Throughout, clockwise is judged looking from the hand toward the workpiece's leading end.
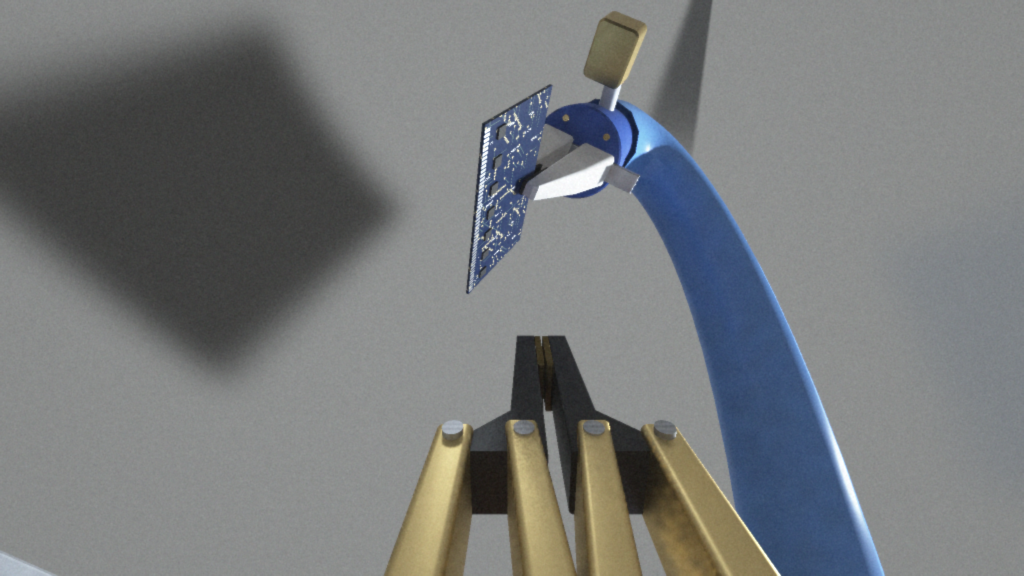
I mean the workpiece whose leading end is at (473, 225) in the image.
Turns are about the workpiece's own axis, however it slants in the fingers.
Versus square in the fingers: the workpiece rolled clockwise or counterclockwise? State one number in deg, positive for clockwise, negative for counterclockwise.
5
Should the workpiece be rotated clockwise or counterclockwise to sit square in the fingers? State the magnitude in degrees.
counterclockwise, 5°
